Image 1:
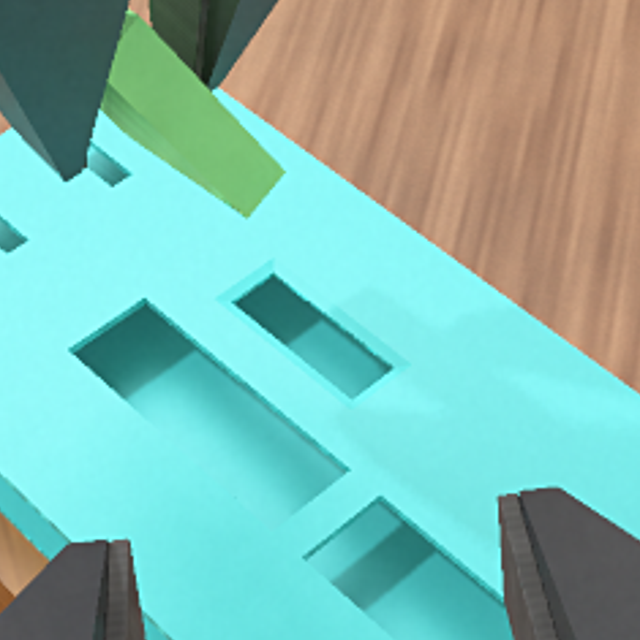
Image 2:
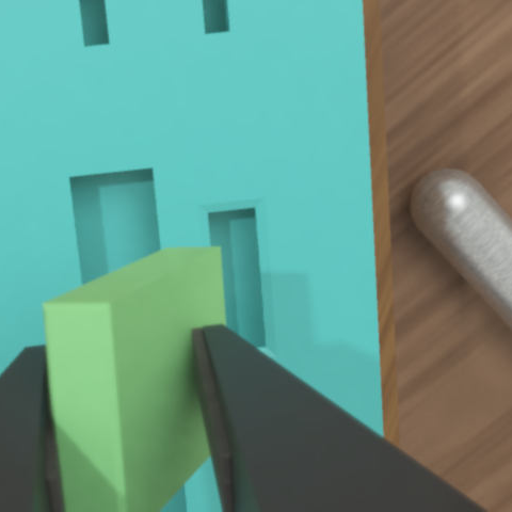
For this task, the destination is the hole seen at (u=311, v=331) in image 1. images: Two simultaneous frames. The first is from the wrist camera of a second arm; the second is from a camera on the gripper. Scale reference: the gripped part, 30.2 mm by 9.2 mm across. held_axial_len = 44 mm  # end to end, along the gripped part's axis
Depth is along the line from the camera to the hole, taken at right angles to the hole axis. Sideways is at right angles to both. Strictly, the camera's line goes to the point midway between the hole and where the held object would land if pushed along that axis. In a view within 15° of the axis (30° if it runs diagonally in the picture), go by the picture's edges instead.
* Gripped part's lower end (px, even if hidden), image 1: (207, 156)
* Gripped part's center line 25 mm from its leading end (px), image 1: (121, 70)
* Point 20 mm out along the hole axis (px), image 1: (305, 251)
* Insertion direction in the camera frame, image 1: [0.02, 0.68, 0.73]
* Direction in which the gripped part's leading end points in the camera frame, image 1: [0.42, 0.45, 0.79]
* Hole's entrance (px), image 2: (238, 282)
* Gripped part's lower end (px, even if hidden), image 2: (201, 337)
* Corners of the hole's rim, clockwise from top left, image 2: (208, 213), (256, 208), (267, 348), (220, 354)
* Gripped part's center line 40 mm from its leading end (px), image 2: (95, 416)
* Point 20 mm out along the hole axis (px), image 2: (253, 314)
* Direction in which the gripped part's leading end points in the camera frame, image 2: [0.38, -0.12, 0.92]
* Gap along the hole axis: 46 mm
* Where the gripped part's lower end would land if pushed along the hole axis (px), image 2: (176, 258)
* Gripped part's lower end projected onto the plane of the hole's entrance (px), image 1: (231, 349)
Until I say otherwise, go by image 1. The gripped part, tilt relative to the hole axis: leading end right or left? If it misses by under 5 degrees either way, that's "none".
Right
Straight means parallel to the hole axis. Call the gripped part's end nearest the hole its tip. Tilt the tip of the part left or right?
Left
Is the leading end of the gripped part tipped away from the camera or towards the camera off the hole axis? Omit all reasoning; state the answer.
Away
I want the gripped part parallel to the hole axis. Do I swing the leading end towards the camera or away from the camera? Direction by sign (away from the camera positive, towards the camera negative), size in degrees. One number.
-10
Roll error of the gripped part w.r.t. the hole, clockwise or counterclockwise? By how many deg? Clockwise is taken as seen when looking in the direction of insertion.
0 degrees
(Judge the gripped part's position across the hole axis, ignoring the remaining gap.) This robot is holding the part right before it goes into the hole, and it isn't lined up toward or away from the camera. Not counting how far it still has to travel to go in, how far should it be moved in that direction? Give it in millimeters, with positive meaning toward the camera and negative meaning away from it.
-2 mm
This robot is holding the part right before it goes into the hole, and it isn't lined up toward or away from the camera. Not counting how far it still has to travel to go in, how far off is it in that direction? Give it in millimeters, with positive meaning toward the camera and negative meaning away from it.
+2 mm
